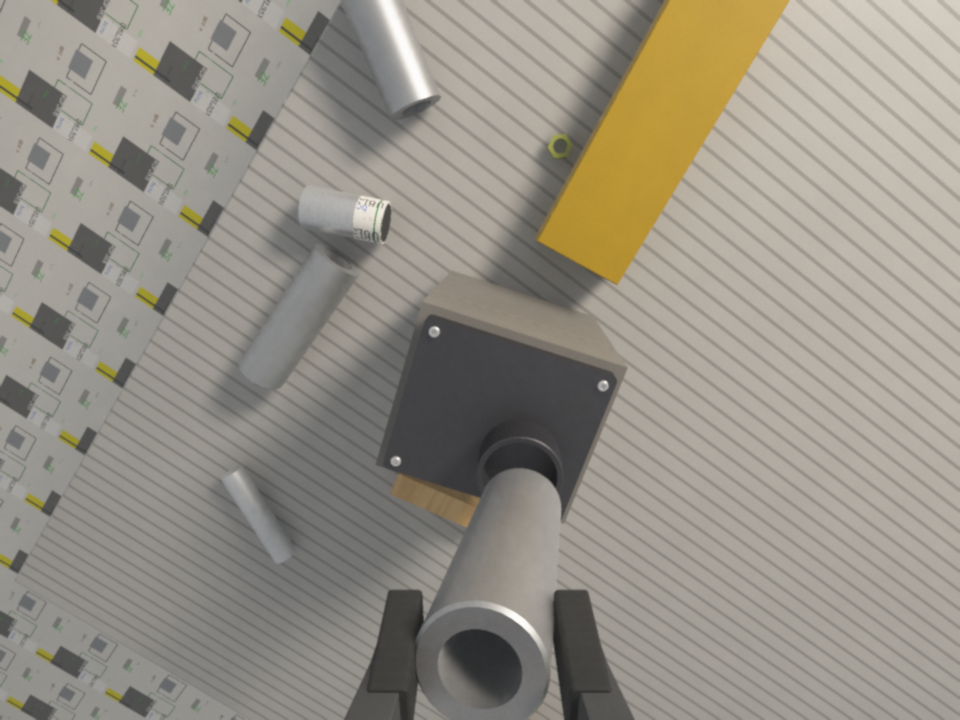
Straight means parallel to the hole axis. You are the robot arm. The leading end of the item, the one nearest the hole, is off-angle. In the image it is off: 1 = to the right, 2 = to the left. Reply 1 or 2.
1
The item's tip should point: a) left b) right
a
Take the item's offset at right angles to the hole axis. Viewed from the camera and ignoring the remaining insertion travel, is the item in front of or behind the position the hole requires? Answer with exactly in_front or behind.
behind
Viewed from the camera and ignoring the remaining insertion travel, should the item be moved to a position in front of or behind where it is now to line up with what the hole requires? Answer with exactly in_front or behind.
in_front
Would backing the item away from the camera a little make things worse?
Yes
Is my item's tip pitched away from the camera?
Yes.
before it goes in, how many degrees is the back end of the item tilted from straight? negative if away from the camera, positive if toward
+9°
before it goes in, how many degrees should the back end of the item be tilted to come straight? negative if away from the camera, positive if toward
-9°
